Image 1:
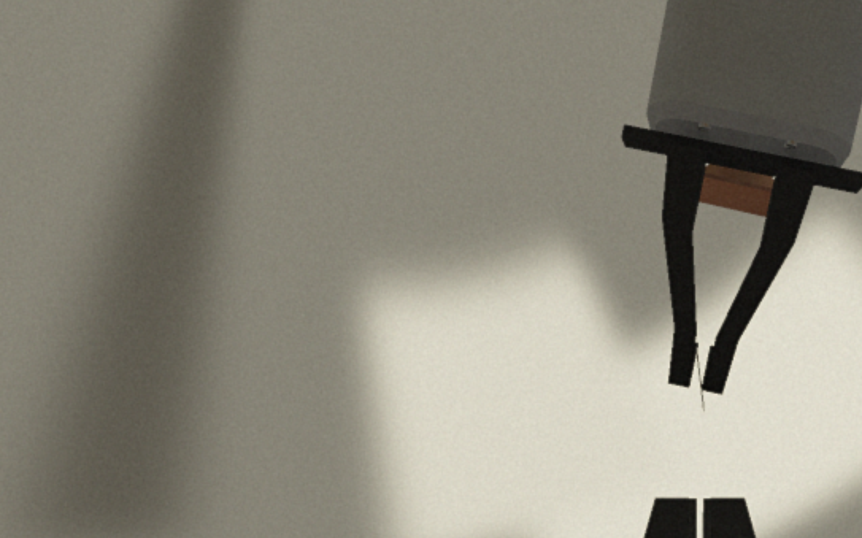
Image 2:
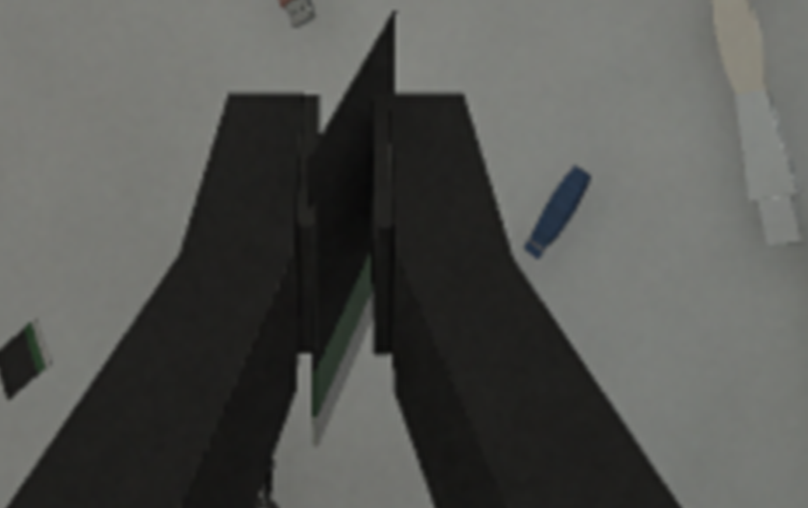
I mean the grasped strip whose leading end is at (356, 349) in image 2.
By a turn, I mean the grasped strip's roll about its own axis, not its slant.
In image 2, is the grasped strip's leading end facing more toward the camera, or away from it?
Away

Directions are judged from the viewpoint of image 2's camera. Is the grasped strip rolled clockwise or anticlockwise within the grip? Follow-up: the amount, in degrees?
Clockwise, 19°

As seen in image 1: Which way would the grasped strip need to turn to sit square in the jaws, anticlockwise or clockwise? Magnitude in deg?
Clockwise, 19°

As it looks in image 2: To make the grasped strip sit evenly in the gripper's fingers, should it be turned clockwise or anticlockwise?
Anticlockwise

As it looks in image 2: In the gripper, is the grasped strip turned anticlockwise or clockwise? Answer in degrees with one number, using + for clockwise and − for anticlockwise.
19
